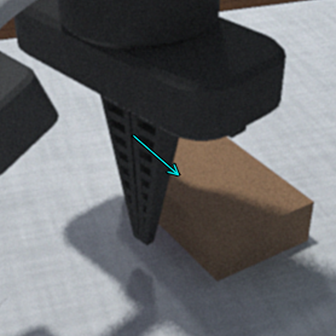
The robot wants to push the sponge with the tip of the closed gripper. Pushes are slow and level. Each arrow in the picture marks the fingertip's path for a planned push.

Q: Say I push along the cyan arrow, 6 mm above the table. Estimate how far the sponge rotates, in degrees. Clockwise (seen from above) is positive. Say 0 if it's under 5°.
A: 0
